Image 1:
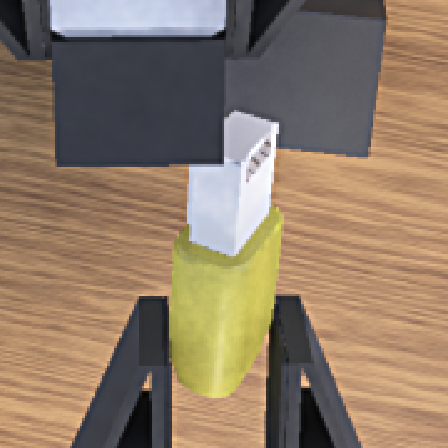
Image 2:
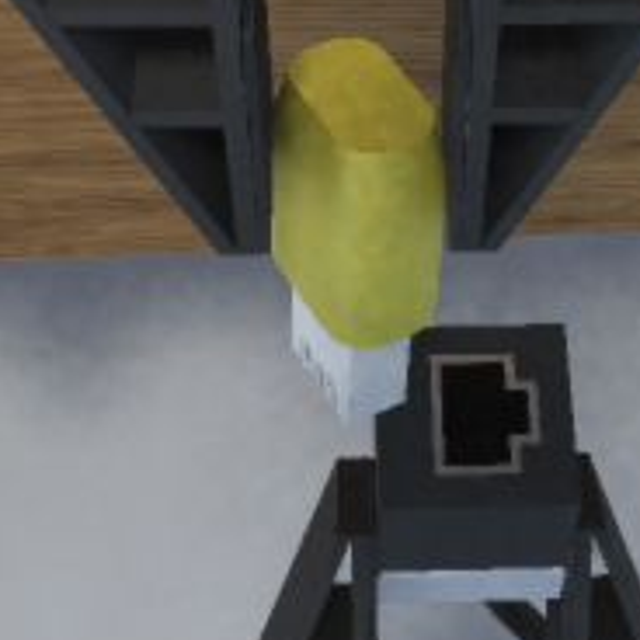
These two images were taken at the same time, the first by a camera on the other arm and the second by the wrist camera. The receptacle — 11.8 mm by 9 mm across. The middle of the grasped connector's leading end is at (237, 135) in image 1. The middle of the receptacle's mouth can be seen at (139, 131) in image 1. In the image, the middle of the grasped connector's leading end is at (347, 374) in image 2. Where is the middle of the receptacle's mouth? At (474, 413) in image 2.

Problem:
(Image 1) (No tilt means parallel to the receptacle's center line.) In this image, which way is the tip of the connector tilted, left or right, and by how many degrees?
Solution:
Right, 2.9 degrees
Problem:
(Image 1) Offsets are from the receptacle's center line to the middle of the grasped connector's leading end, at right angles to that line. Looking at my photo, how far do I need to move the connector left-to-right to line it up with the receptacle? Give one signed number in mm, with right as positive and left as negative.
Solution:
-13 mm
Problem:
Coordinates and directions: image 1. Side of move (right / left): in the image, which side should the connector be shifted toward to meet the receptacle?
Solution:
Left
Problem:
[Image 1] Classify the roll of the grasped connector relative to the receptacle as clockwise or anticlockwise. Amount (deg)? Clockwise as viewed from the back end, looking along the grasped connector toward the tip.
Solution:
28.7 degrees anticlockwise
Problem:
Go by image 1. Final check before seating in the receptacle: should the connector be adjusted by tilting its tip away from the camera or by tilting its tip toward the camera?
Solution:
It should be adjusted by tilting its tip 8.7° away from the camera.
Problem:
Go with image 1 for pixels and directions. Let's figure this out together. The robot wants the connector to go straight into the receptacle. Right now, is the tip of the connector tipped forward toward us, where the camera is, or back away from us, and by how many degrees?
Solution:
Forward toward us, 8.7 degrees.
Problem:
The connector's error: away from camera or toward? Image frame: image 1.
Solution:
Away from the camera.
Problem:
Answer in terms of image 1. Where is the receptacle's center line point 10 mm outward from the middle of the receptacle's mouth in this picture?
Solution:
(140, 201)
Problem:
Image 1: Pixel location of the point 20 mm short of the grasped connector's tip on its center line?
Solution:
(227, 257)
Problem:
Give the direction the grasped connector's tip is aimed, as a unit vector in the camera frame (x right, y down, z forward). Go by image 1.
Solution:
[0.04, -0.89, -0.45]
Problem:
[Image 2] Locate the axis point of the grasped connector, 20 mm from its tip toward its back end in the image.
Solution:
(353, 243)
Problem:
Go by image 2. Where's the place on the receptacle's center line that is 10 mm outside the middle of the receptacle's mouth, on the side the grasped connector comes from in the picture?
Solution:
(479, 365)
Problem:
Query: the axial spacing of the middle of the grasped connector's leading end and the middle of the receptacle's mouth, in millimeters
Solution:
2
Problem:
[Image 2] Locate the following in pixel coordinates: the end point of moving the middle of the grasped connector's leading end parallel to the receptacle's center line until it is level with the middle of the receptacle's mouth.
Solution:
(347, 385)
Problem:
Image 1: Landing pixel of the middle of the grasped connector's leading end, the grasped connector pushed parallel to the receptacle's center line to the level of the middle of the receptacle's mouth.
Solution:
(238, 119)
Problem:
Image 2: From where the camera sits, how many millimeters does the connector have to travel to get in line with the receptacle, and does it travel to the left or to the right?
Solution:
13 mm, to the right
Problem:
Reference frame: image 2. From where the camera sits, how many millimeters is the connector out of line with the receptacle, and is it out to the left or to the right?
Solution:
13 mm, to the left
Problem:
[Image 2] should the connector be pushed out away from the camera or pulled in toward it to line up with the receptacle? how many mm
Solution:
pulled in toward the camera, 3 mm
